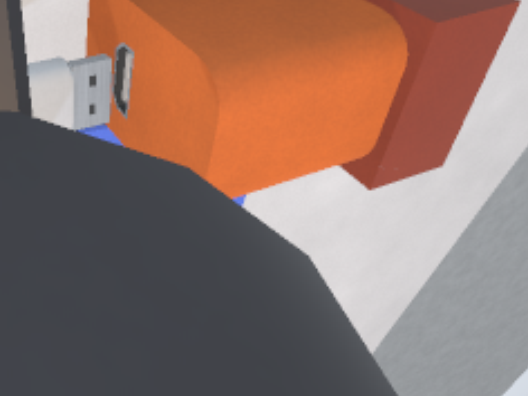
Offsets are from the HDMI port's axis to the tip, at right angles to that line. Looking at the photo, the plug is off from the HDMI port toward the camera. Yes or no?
No
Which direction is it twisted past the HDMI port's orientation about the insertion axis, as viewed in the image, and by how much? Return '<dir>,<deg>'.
counterclockwise,8
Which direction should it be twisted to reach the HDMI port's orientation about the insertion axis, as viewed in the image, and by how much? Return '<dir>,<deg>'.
clockwise,8
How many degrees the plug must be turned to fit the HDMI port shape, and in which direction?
8° clockwise
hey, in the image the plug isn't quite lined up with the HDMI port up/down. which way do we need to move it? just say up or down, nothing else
up
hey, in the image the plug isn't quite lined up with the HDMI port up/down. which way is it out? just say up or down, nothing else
down
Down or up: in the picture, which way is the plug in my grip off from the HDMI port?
down
